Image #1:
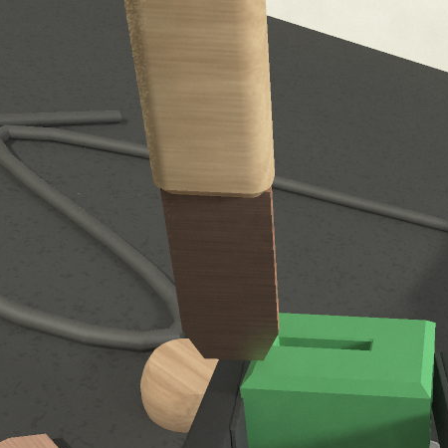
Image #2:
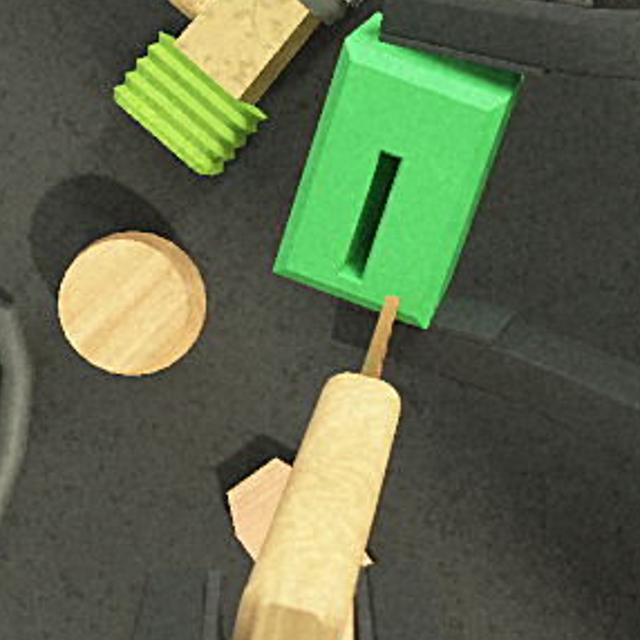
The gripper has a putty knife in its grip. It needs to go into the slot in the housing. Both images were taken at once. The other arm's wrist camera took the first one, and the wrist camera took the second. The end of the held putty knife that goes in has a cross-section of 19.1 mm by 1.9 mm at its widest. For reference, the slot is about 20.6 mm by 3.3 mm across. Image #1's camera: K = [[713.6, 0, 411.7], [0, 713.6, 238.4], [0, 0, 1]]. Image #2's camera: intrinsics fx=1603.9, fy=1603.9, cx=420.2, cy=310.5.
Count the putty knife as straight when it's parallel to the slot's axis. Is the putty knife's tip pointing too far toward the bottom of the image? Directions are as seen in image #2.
Yes

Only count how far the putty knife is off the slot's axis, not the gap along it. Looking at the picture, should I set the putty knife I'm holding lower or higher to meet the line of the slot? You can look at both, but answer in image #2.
higher

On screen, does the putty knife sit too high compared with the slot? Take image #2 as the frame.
No

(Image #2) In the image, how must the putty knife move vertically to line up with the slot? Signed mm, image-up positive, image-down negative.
+19.0 mm

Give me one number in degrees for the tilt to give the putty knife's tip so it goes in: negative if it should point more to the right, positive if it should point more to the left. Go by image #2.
-5°

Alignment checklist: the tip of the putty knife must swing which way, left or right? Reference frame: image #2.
right

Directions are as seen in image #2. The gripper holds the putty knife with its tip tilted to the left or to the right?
The tip is tilted to the left.

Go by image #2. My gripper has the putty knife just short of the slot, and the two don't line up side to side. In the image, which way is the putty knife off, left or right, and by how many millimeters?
Right, 2.2 mm

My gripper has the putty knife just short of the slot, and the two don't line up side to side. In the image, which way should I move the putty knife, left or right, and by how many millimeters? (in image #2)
Left, 2.2 mm

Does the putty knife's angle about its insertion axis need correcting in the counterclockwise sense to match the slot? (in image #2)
No.

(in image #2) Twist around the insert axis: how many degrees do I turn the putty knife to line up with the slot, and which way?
5°, clockwise

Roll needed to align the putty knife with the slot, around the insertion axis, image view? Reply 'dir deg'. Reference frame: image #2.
cw 5
